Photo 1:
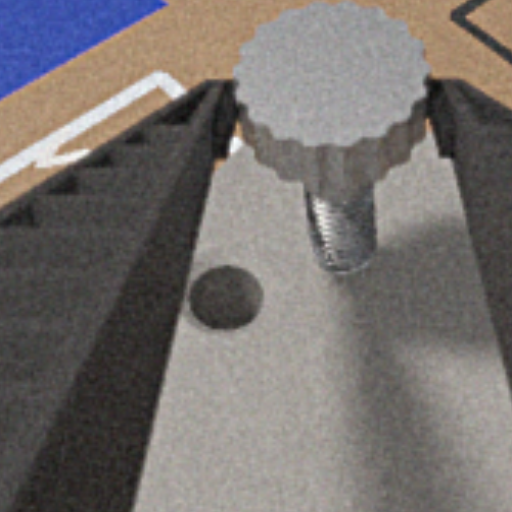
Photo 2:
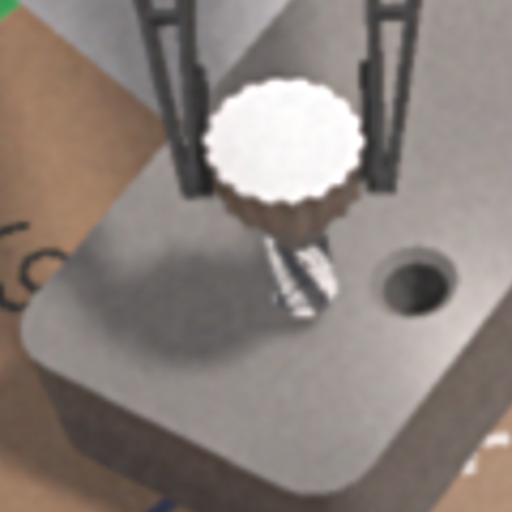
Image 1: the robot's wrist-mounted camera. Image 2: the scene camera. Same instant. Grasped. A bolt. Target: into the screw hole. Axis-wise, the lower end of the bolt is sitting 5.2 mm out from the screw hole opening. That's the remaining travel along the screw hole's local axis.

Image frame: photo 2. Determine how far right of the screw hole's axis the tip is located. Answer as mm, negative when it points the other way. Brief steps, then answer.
Tip at (305, 294), screw hole at (413, 282)
Gap along the axis ≈ 5.2 mm
Pushed straight in, it lands at (311, 312)
Its miss has a component of 106.8 px left
Scale that way ≈ 6.0 px/mm
Offset = 106.8 / 6.0 = 17.8 mm
Final answer: -17.8
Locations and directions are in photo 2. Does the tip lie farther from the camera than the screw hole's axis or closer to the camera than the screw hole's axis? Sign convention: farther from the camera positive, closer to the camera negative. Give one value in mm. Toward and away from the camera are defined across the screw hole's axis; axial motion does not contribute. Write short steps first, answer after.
Photo 2: tip at (305, 294), screw hole at (413, 282)
Photo 1: tip at (343, 247), screw hole at (226, 290)
Let g be the gap along the axis, d the offset away from photo 2's camera, and s the offset to the right in photo 2
s ≈ -17.8 mm
In photo 2 it looks 2.3 mm out along the axis: 0.61 g + 0.79 d + 0.02 s = 2.3
In photo 1 it looks 5.7 mm out along the axis: 0.51 g - 0.85 d - 0.14 s = 5.7
Solving: g = 5.2 mm, d = -0.7 mm
Final answer: -0.7
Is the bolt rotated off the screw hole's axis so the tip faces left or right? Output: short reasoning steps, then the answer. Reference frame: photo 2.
Tip at (305, 294)
30 mm back along its center line: (289, 180)
If it were straight, that would be at (269, 181)
The difference has a component of 19.8 px right
At about 6.41 px/mm, that's 19.8 / 6.41 = 3.1 mm
Its rear end leans asin(3.1 / 30) = 6° that way, so its tip points left
Final answer: left
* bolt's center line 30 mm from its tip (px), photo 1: (334, 120)
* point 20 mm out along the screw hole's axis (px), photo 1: (224, 214)
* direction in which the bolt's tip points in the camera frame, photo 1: [0.07, 0.66, 0.75]
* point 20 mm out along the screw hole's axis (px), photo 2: (394, 209)
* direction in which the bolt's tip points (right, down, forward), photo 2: [-0.09, 0.47, 0.88]
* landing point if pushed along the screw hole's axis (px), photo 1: (341, 266)
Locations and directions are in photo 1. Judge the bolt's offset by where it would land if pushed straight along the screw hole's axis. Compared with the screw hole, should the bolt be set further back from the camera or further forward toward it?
Further forward
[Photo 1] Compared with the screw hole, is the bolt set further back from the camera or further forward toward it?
Further back
